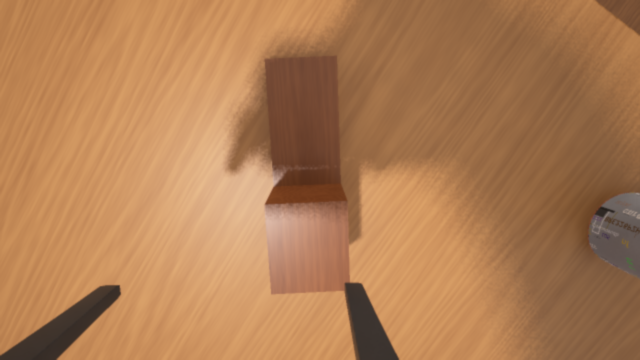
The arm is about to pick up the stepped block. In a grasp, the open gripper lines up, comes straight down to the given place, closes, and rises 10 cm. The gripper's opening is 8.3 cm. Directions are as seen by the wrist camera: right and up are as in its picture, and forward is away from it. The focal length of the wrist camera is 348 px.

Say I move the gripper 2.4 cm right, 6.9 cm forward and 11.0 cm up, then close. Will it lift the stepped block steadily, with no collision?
No

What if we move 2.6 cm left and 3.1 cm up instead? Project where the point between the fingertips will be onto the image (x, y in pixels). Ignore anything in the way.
(164, 204)

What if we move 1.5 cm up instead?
(232, 248)

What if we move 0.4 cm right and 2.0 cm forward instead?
(253, 274)

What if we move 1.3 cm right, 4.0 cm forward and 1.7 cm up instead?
(279, 228)
